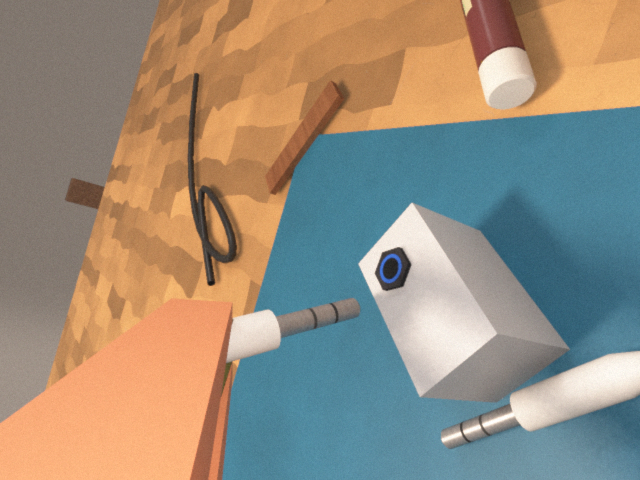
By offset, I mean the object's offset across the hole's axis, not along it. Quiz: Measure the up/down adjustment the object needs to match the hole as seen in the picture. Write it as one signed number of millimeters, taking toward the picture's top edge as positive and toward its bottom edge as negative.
+14.4 mm
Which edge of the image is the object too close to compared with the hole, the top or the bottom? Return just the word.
bottom
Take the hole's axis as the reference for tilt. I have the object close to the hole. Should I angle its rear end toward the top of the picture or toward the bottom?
Top
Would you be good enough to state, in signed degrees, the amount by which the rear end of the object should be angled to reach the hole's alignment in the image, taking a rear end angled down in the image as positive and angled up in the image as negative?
-22°
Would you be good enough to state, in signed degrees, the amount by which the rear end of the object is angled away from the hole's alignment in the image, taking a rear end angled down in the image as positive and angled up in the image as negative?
+22°
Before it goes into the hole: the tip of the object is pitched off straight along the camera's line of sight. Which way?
Toward the lens
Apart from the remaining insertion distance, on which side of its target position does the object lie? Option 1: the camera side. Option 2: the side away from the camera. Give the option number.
2
